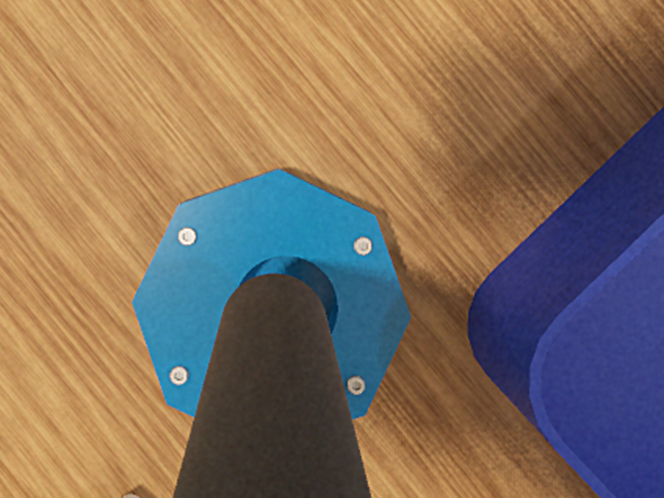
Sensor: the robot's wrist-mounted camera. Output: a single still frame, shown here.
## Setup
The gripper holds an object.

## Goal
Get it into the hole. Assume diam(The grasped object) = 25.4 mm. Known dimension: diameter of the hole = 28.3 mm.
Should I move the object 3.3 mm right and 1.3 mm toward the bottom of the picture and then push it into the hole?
Not yet. Swing the object's rear end 2° toward the top of the picture, pivoting on its tip. Then make that move, and slide it straight in.
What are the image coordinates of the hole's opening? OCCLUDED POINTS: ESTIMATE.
(285, 308)
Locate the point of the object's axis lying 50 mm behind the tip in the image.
(273, 421)
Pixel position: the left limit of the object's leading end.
(220, 326)
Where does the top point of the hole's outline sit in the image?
(285, 255)
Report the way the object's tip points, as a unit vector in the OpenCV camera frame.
[0.01, -0.01, 1.00]
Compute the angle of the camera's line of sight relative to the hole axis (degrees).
14°
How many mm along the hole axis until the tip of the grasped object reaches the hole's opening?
Hard to tell when looking along the axis: roughly 15 to 35 mm. A look from the side would settle it.
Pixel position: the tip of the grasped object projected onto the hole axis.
(287, 332)
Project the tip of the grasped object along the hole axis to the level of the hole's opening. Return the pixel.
(273, 303)
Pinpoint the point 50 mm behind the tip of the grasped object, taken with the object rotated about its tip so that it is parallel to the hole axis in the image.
(275, 409)
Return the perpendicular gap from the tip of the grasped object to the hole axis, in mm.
3.5 mm
